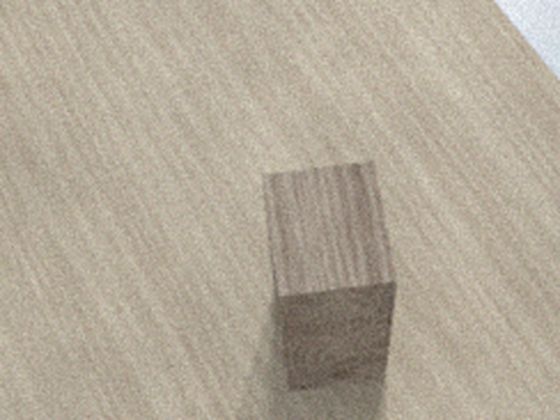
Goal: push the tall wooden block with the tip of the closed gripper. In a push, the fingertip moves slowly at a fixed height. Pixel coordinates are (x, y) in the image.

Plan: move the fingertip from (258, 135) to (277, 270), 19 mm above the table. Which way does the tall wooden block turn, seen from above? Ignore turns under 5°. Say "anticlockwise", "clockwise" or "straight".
anticlockwise
